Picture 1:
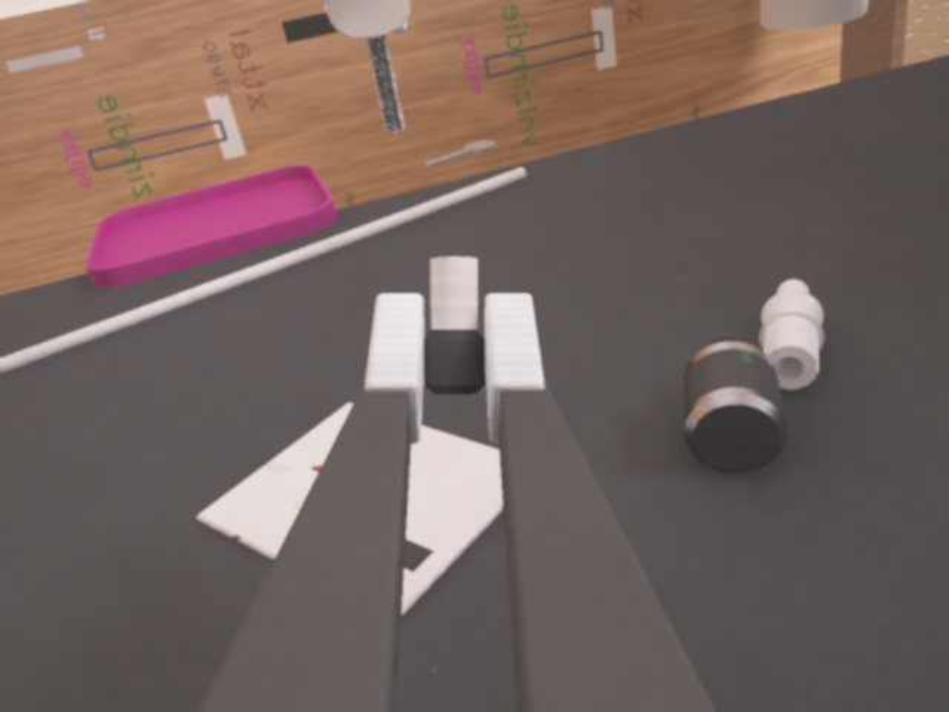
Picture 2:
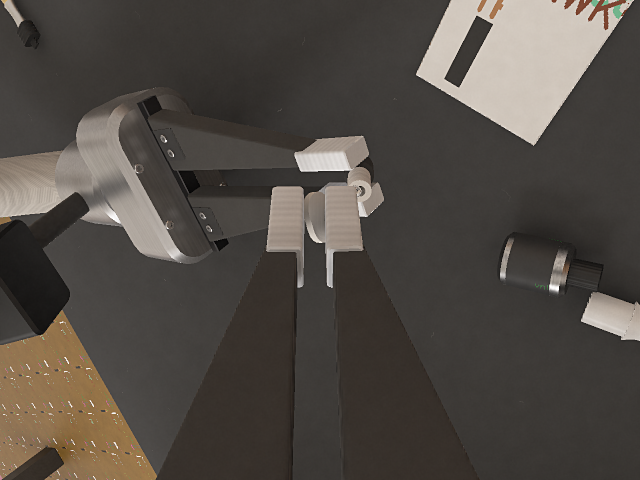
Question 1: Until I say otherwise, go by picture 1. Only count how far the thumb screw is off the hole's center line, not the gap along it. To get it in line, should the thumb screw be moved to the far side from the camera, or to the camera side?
To the camera side, 2.6 mm.

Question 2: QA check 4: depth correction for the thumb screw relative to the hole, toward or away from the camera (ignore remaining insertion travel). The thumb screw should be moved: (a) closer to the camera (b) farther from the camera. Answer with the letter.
a

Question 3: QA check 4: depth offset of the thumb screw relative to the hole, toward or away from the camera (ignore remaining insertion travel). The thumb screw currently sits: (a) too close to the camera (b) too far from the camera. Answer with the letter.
b

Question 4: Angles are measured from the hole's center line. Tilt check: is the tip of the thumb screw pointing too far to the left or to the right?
right

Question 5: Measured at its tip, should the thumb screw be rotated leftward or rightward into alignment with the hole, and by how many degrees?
Leftward, 11°

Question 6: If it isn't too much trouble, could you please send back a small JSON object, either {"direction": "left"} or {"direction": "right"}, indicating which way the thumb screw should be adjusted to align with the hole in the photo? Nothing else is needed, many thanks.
{"direction": "right"}

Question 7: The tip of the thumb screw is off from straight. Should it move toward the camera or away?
toward
